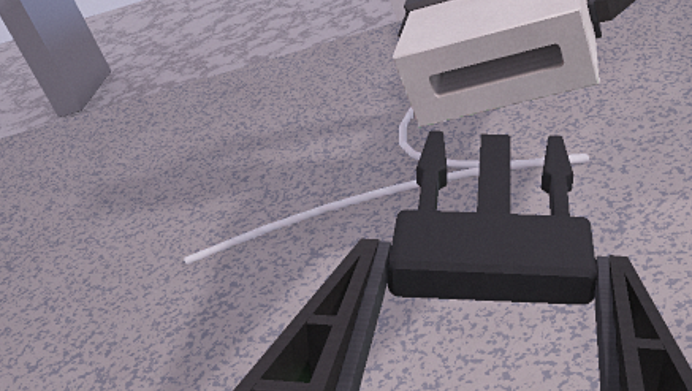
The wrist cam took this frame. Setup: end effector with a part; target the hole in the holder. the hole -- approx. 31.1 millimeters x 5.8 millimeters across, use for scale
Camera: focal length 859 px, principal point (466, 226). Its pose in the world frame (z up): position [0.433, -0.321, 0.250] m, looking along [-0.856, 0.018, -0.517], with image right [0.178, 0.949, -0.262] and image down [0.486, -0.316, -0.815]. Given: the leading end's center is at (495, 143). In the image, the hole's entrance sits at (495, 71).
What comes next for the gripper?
Swing the part's tail end 3° left and 2° to the near side, pivoting on its leading end. Turn it 19° counterclockwise, as seen from its tail end. Shift the part 2 mm left and 4 mm to the near side. Then slide it straight in.
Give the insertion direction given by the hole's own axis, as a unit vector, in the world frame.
[-0.96, 0.28, 0.01]
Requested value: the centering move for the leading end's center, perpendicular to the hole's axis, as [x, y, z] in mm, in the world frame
[-0.1, -0.6, 4.0]
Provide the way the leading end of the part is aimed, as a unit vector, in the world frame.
[-0.97, 0.24, 0.07]
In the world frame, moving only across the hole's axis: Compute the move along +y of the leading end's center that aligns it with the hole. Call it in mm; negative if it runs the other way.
-1
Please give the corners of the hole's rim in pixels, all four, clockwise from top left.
(427, 76), (559, 42), (565, 66), (435, 98)
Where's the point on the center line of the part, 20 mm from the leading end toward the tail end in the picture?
(493, 200)
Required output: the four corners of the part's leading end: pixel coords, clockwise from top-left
(428, 130), (563, 135), (560, 156), (429, 151)
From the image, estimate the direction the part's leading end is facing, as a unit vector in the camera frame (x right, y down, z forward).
[0.04, -0.60, 0.80]
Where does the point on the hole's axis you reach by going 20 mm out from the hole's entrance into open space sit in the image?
(489, 111)
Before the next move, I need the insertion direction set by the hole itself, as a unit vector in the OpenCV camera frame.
[0.09, -0.57, 0.82]
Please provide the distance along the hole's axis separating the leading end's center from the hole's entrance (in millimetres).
27 mm
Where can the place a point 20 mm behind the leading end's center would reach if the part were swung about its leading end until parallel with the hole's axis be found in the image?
(488, 196)
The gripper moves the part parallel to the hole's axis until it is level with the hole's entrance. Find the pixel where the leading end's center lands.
(502, 86)
